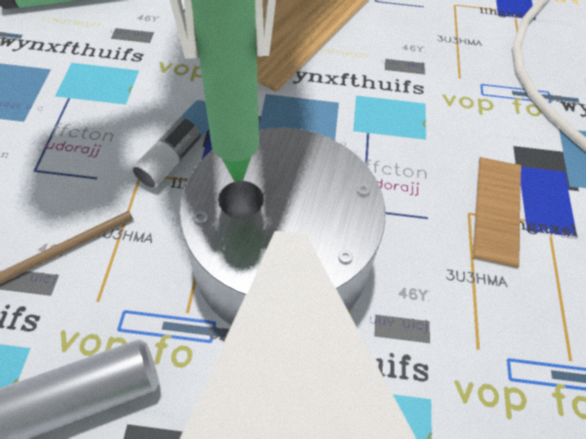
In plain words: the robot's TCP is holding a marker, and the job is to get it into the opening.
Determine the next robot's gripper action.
It's lined up and straight, so slide it straight in.
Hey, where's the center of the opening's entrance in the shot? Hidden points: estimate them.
[241, 199]
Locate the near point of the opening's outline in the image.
[242, 218]
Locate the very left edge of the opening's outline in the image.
[218, 200]
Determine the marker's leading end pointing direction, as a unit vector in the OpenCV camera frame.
[-0.05, 0.52, 0.85]
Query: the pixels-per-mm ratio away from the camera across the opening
2.2
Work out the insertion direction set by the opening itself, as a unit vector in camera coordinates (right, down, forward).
[-0.04, 0.52, 0.85]
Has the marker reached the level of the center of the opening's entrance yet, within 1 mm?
no
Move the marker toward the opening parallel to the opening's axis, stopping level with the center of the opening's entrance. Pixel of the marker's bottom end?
[240, 200]
